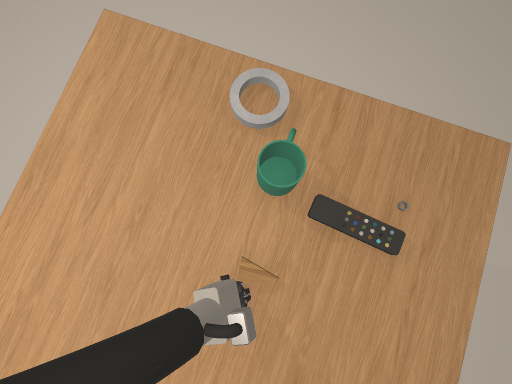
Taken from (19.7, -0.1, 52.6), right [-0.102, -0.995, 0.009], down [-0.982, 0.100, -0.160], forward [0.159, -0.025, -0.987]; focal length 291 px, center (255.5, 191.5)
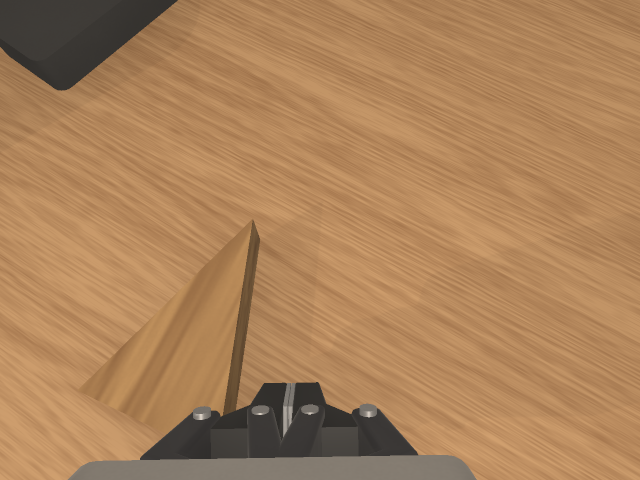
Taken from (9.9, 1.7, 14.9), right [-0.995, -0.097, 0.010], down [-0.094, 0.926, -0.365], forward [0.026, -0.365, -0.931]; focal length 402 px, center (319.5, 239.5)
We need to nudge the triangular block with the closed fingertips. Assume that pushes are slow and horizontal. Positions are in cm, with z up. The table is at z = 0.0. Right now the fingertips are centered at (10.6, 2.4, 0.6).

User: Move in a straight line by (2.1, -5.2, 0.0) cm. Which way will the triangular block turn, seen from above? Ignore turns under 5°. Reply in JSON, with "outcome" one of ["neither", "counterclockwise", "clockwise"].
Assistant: {"outcome": "counterclockwise"}
